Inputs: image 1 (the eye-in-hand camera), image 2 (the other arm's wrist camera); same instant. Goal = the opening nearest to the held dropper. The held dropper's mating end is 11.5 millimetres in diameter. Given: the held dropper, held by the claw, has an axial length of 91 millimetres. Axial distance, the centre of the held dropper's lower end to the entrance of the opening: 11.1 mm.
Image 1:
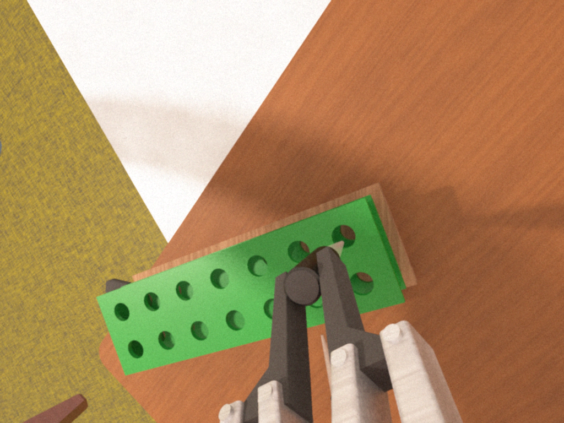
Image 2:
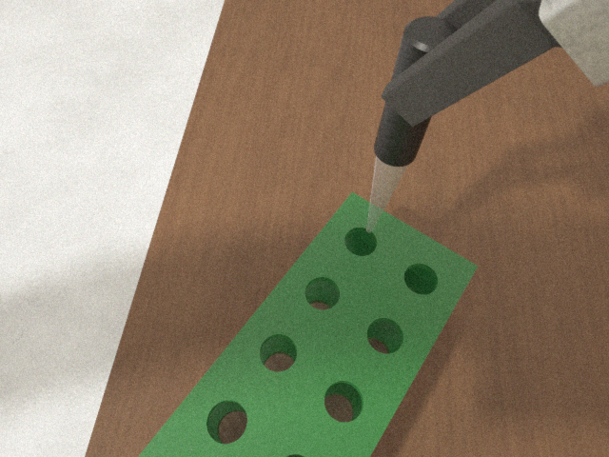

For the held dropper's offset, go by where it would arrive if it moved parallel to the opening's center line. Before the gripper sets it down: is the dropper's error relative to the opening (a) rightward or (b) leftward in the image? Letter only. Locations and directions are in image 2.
a
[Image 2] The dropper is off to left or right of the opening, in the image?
Right
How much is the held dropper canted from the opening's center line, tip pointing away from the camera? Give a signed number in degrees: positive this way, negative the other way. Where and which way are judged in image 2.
-2
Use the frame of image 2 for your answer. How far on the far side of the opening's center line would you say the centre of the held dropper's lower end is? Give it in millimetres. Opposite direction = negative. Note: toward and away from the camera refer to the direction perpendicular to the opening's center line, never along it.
-0.1
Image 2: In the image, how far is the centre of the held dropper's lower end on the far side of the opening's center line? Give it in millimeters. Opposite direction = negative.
-0.1
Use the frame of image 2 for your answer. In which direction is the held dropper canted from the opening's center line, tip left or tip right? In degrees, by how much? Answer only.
0 degrees
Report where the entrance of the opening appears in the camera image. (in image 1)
[343, 236]
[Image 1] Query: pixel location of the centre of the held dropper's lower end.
[341, 242]
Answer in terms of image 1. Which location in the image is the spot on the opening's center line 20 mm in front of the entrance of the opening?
[336, 242]
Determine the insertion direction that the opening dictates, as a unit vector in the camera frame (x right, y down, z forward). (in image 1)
[0.33, -0.11, 0.94]
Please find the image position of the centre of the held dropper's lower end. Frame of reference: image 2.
[369, 230]
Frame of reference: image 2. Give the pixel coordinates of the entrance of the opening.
[360, 241]
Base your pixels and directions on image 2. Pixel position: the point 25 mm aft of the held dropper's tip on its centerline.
[380, 194]
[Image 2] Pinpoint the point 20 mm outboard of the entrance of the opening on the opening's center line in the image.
[368, 217]
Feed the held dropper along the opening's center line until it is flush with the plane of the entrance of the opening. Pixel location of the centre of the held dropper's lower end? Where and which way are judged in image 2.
[365, 242]
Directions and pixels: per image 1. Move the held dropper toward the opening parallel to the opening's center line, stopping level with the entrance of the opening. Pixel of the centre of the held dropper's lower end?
[345, 239]
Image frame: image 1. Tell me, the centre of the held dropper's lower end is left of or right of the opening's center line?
Right
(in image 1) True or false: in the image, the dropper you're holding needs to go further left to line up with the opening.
True
